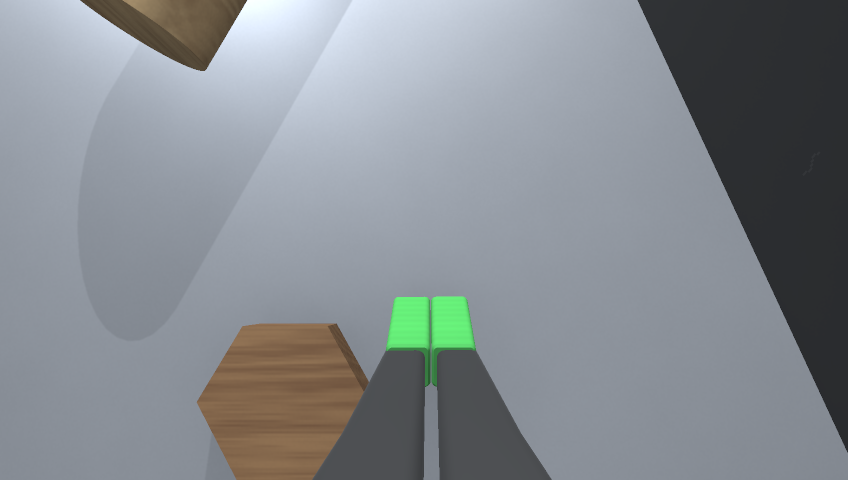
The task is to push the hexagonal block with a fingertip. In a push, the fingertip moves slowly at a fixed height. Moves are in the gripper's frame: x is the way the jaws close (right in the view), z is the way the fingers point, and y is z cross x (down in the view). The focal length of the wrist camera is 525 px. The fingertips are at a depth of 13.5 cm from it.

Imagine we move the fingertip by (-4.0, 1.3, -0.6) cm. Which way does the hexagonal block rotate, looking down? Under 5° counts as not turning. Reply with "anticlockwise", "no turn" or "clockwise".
anticlockwise
